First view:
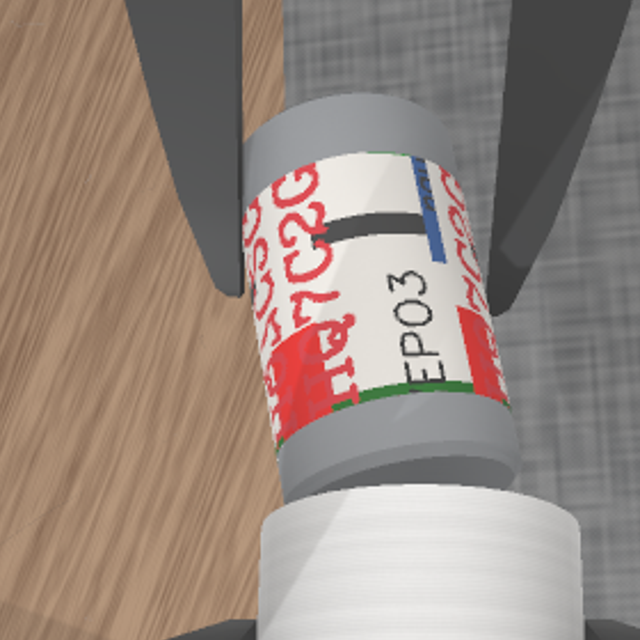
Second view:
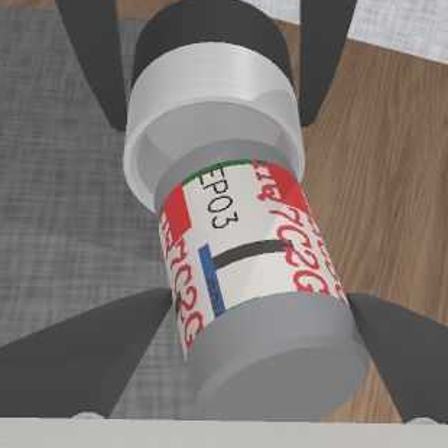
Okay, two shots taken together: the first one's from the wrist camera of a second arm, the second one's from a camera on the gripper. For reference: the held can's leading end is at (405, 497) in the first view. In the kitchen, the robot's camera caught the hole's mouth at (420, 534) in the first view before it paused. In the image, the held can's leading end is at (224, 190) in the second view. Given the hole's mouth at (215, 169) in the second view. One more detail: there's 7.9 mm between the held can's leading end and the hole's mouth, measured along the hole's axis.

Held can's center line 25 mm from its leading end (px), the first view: (383, 378)
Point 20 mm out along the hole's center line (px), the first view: (420, 433)
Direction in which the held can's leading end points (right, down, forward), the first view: [0.18, 0.95, -0.26]
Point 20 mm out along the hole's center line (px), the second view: (216, 213)
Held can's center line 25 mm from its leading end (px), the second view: (242, 248)
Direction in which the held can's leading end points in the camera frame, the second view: [-0.27, -0.73, 0.63]
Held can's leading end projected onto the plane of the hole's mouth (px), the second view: (224, 173)
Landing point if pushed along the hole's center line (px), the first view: (405, 537)
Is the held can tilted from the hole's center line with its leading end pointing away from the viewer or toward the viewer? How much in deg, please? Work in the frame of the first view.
0 degrees
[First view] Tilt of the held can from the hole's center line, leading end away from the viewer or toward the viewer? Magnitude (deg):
0 degrees
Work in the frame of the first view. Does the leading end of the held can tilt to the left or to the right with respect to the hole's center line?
Right
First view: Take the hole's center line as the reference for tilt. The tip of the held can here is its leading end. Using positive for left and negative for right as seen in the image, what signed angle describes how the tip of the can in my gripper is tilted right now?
-11°
